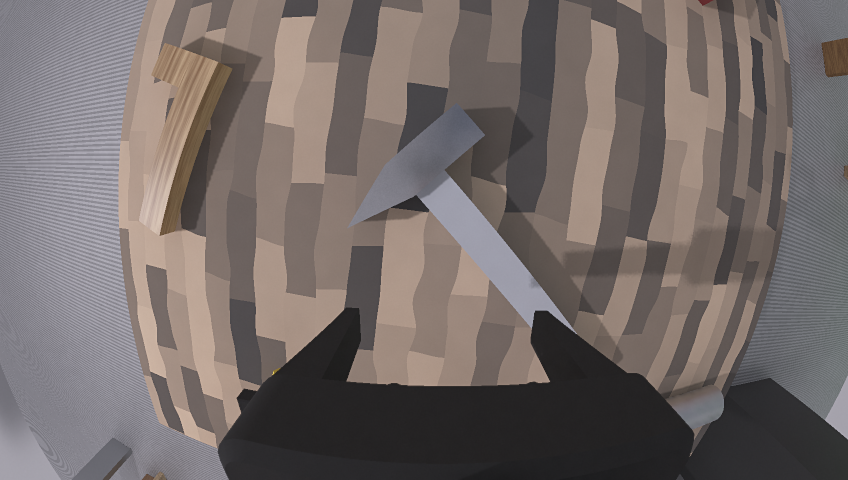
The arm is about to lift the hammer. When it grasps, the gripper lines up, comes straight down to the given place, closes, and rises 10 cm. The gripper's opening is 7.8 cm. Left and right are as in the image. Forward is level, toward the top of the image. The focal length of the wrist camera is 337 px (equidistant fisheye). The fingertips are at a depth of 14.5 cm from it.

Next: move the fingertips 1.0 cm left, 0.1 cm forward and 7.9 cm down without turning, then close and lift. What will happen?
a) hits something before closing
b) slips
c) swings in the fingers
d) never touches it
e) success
a

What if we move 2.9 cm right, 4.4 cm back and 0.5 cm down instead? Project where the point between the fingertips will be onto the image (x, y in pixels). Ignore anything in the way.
(499, 396)

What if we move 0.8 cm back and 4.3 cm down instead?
(443, 305)

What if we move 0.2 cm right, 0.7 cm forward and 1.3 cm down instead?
(450, 302)

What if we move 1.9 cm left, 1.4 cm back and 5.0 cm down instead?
(411, 310)

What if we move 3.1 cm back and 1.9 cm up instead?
(447, 407)

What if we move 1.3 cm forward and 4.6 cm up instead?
(456, 355)

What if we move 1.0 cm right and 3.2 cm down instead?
(462, 299)

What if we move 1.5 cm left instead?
(414, 327)
